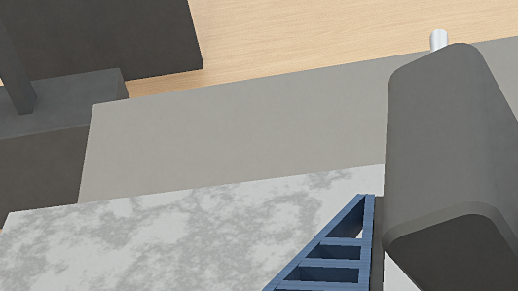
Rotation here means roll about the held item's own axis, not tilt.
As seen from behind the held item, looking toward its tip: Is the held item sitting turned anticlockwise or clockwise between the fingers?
Anticlockwise
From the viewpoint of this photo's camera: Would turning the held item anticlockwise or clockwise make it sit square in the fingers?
Clockwise
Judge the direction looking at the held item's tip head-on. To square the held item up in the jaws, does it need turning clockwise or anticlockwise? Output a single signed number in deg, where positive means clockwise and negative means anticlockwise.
-31
